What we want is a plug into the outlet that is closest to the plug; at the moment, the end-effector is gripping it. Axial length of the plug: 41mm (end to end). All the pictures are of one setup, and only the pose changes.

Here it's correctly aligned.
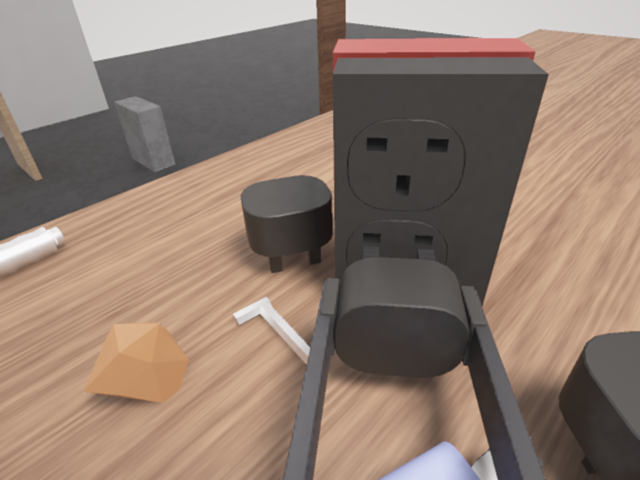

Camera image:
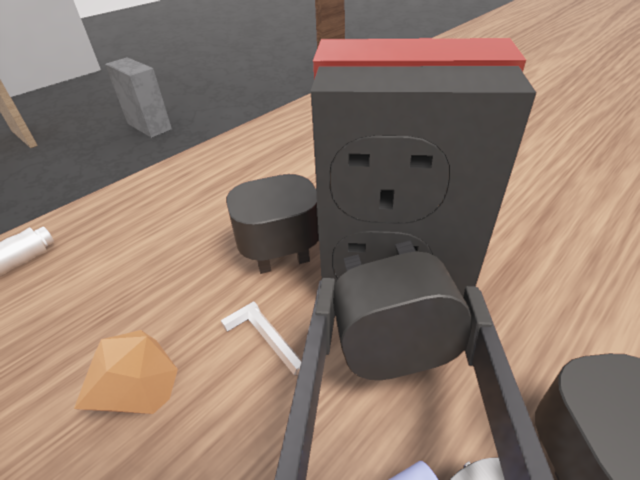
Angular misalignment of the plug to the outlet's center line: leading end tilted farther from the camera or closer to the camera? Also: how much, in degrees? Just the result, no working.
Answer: Farther, 7°
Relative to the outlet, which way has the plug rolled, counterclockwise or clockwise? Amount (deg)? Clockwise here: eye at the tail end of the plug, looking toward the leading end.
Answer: Counterclockwise, 12°
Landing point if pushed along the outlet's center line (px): [381, 261]
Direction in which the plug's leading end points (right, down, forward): [-0.10, -0.56, 0.82]

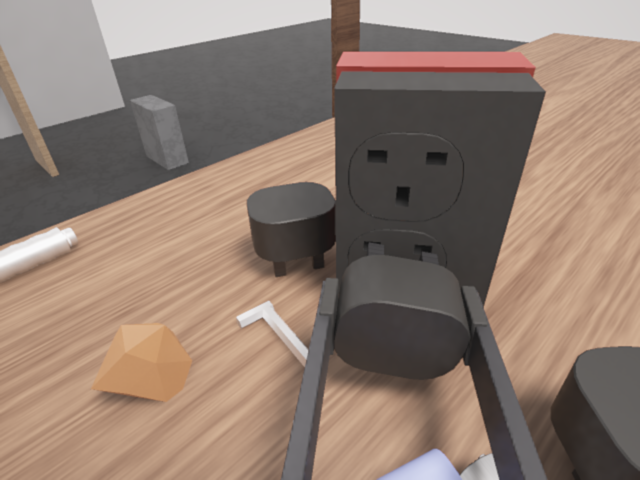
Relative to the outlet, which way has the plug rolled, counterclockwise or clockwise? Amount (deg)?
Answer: Clockwise, 9°
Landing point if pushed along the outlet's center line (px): [396, 255]
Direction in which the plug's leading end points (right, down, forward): [0.12, -0.59, 0.80]

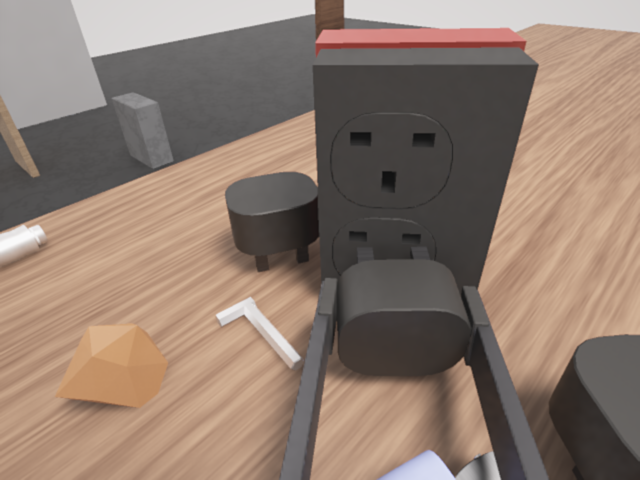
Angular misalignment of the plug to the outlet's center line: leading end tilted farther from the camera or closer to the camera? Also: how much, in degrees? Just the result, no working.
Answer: Closer, 2°
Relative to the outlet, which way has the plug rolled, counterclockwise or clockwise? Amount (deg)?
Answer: 0°
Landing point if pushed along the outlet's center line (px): [389, 262]
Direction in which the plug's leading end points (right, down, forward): [0.02, -0.62, 0.78]

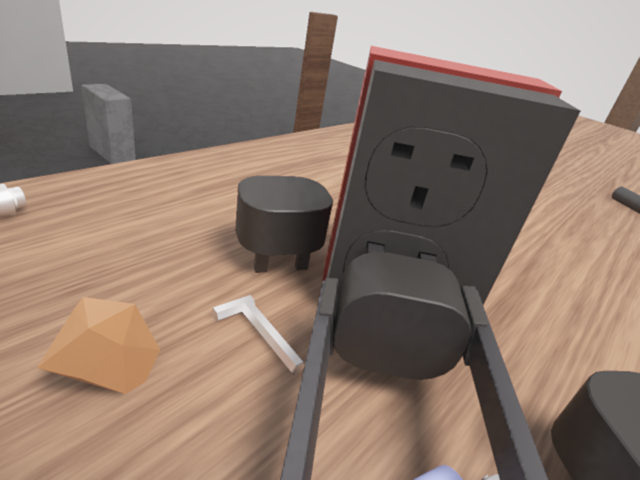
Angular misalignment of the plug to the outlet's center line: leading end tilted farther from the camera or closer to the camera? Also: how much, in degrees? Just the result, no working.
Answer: 0°
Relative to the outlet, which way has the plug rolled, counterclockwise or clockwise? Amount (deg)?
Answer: 0°
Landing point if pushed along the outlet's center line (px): [394, 270]
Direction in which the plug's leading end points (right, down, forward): [0.11, -0.52, 0.85]

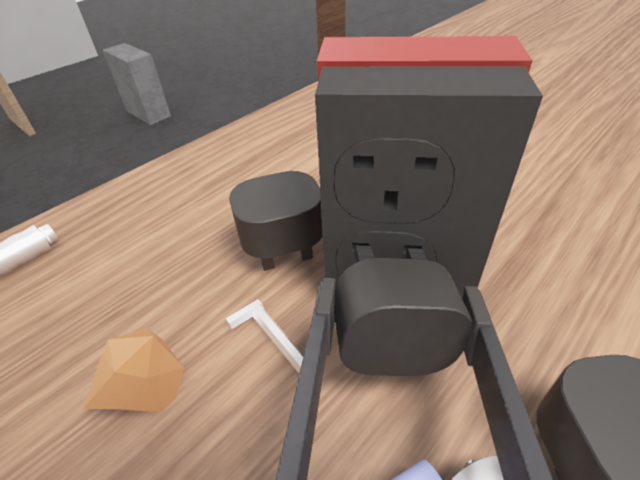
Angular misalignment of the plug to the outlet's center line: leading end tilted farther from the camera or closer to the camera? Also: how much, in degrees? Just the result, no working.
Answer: Farther, 5°
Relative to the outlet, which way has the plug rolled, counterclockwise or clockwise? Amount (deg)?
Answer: Clockwise, 10°
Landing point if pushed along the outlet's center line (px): [383, 257]
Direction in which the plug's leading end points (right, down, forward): [-0.08, -0.61, 0.79]

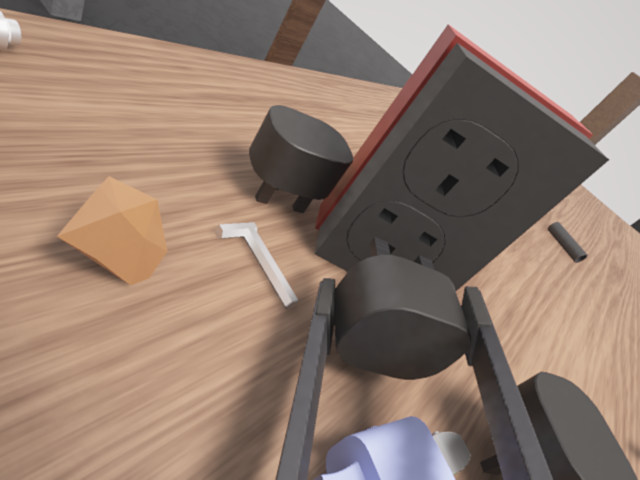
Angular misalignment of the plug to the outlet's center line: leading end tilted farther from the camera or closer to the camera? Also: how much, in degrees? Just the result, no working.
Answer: Closer, 6°
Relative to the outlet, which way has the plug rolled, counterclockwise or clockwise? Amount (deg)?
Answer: Counterclockwise, 2°
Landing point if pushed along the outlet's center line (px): [387, 239]
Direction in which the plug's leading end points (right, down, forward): [-0.01, -0.67, 0.75]
